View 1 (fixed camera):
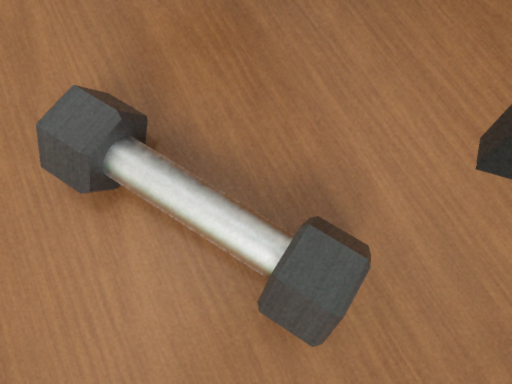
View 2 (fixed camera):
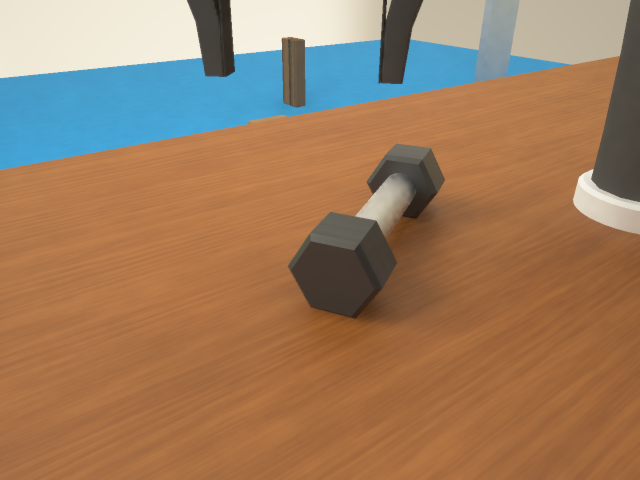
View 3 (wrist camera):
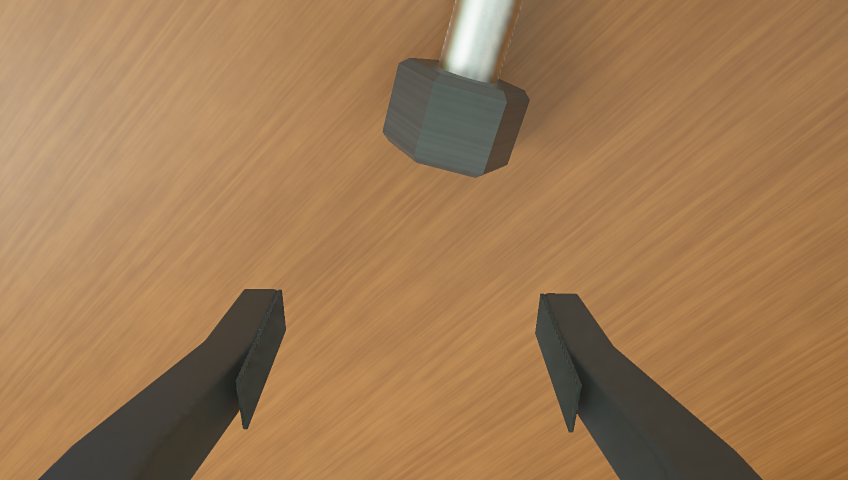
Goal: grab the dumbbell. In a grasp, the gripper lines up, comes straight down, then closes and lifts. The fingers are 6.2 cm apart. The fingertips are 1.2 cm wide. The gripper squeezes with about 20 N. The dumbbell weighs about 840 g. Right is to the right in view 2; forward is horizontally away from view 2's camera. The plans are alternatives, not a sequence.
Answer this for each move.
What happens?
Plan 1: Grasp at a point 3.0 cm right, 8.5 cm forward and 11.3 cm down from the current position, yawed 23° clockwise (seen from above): It's held firmly, and lifts cleanly.
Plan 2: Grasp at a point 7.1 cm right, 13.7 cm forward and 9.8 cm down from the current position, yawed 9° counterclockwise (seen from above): It slips out of the fingers as they lift.
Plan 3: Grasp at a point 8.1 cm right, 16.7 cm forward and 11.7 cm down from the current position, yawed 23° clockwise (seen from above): A finger catches its edge, and pushes it aside.
